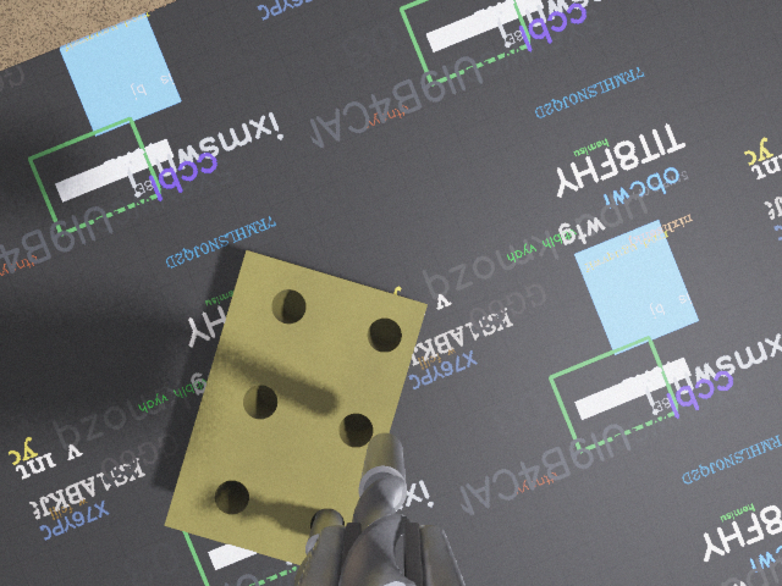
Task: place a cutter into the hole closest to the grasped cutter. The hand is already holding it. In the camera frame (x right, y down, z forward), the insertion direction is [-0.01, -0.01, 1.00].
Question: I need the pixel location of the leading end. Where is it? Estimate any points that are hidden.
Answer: (384, 450)
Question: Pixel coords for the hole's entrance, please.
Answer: (356, 430)
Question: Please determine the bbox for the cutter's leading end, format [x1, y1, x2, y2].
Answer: [370, 435, 398, 464]
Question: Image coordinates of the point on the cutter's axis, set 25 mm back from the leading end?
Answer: (383, 469)
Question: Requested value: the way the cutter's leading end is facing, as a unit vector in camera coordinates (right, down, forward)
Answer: [-0.01, 0.07, 1.00]
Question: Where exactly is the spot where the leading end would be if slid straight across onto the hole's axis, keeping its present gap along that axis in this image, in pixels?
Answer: (347, 463)
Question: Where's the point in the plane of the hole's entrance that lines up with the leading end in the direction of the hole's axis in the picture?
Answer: (385, 419)
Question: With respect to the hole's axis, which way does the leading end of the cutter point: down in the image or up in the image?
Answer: Down
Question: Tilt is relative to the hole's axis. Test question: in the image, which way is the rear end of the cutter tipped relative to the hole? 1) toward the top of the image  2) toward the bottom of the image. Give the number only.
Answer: 1
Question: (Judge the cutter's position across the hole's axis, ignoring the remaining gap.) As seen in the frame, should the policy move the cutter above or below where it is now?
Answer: Below
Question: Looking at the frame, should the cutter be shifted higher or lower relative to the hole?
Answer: Lower
